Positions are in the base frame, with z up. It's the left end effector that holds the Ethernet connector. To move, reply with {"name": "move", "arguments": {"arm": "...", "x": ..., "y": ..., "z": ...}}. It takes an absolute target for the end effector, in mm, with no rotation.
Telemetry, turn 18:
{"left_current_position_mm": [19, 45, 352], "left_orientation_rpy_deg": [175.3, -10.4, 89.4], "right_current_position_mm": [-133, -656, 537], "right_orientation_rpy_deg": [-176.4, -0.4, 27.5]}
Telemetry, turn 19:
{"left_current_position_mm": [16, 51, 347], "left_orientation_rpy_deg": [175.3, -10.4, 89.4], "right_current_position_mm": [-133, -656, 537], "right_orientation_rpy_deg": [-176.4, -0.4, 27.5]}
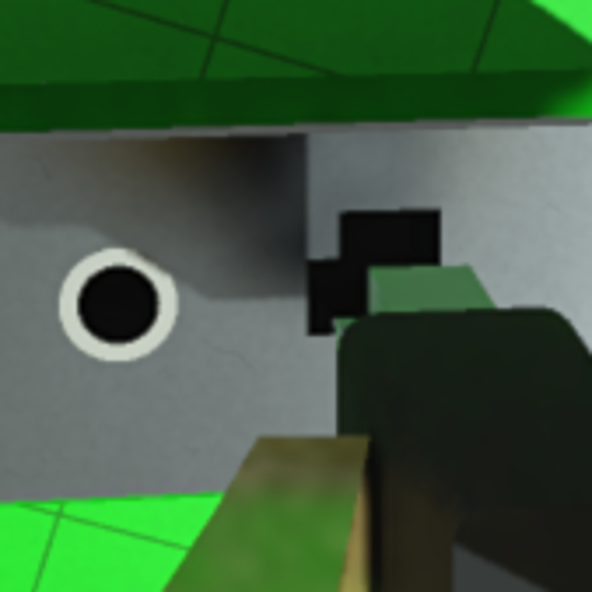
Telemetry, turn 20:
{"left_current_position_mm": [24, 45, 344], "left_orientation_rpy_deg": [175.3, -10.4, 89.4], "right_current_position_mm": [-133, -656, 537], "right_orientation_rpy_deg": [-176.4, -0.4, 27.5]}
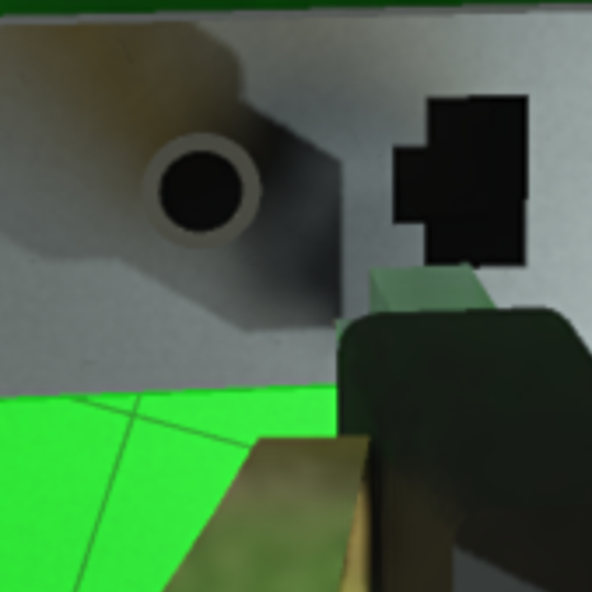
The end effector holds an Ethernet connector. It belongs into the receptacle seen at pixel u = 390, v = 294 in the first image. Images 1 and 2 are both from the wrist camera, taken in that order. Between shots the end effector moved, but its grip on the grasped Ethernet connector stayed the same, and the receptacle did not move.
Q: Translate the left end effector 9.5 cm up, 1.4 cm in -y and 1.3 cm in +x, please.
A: {"name": "move", "arguments": {"arm": "left", "x": 37, "y": 31, "z": 439}}
